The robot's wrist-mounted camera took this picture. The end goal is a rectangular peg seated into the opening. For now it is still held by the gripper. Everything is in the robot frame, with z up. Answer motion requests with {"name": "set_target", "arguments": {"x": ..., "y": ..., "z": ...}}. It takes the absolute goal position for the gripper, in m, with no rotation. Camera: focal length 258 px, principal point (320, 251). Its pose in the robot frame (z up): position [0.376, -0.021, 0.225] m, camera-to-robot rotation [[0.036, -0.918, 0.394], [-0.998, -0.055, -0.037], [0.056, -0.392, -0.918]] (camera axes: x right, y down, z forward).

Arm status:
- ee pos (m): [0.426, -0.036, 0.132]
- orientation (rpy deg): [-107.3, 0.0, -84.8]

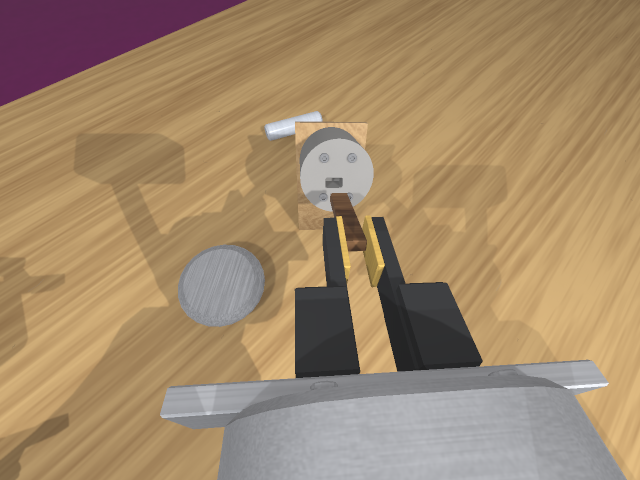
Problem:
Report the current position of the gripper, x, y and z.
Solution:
[0.426, -0.036, 0.132]
